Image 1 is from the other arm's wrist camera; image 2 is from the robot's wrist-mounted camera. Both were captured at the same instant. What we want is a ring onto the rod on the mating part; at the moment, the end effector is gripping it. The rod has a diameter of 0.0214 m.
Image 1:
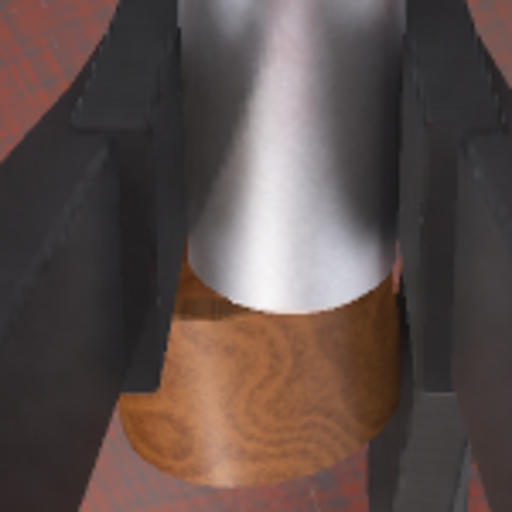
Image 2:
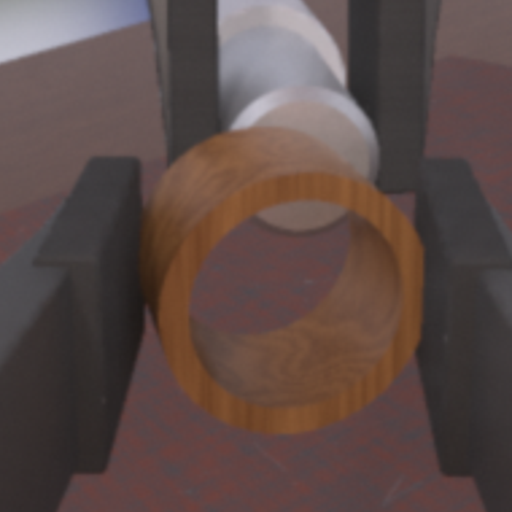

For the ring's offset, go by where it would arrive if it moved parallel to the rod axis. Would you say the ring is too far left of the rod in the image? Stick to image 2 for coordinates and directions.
Yes
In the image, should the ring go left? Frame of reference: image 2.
No
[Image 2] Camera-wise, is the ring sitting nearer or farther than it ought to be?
farther
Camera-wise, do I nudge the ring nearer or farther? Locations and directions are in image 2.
nearer
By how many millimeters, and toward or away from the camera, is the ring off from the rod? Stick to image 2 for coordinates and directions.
7.3 mm away from the camera.
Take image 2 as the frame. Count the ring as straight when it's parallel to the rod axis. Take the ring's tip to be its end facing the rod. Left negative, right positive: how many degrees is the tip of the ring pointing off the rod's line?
-7°
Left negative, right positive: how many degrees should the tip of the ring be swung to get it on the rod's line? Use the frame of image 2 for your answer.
7°
